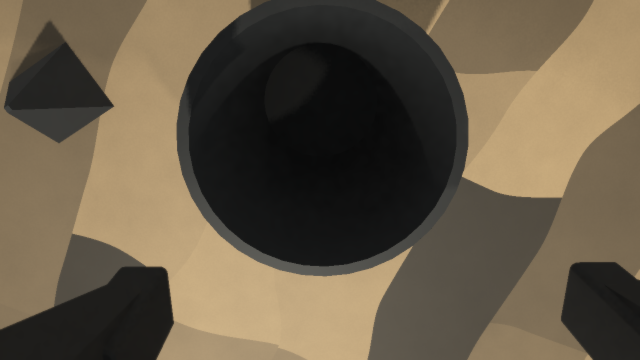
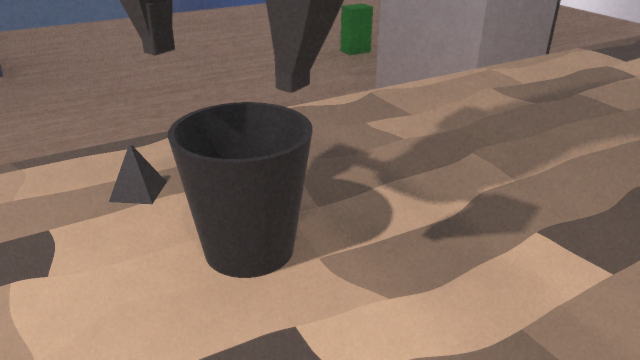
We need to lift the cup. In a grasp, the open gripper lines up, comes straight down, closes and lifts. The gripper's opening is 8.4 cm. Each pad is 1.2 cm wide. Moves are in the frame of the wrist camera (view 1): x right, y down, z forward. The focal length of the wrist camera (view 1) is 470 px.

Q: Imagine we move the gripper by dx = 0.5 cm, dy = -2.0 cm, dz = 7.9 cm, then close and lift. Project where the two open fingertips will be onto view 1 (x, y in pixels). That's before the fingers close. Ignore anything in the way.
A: [250, 193] and [469, 191]

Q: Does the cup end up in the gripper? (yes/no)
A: no
